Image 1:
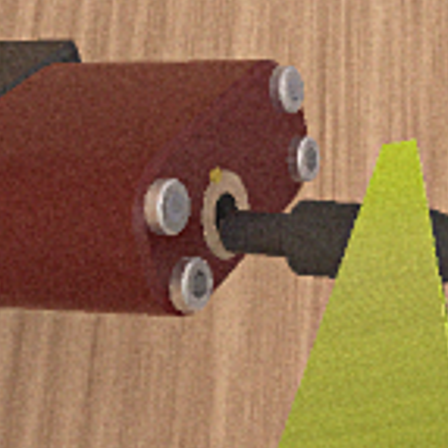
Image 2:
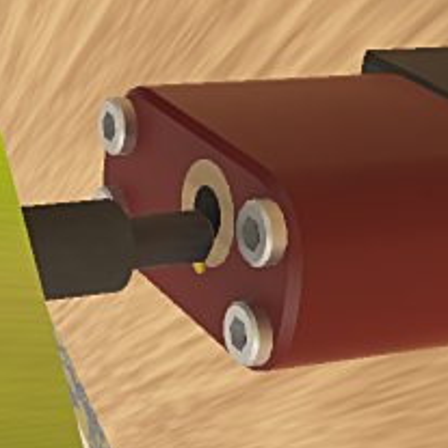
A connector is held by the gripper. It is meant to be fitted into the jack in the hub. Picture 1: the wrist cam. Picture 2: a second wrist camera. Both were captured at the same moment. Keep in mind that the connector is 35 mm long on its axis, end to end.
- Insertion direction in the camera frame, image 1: [-0.95, -0.02, 0.30]
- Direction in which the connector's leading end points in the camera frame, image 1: [-0.94, -0.07, 0.34]
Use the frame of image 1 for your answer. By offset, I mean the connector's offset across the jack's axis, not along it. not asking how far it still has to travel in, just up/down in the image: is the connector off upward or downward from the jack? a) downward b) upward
a
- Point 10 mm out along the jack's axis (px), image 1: (295, 216)
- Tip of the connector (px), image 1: (227, 230)
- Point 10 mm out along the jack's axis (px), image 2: (122, 221)
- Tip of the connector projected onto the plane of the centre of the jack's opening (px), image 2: (227, 232)
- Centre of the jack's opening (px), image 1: (226, 214)
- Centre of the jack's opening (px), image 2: (207, 213)
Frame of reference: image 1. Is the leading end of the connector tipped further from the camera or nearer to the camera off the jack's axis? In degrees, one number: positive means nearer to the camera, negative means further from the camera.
-2.6
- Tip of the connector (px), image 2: (204, 235)
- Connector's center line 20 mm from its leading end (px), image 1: (368, 242)
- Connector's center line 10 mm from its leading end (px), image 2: (119, 244)
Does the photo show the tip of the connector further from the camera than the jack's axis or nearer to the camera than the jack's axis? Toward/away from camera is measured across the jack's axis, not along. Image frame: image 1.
Nearer
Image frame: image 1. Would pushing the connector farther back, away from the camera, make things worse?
No
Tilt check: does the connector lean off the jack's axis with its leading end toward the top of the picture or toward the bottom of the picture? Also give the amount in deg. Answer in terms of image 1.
2.8° up
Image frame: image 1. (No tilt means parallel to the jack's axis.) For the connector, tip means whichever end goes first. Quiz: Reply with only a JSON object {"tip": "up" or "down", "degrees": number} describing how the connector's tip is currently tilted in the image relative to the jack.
{"tip": "up", "degrees": 2.8}
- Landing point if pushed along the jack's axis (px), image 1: (208, 230)
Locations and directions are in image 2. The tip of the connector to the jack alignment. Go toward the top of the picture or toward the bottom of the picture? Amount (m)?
0.0023 m up
